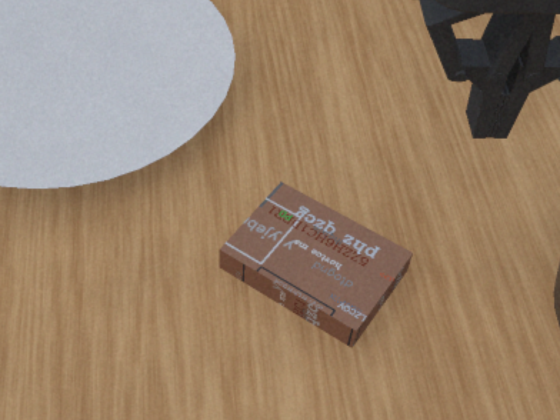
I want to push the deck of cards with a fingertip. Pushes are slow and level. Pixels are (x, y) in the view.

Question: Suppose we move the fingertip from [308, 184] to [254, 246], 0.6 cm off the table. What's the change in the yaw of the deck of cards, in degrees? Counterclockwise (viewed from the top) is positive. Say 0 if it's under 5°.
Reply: 43
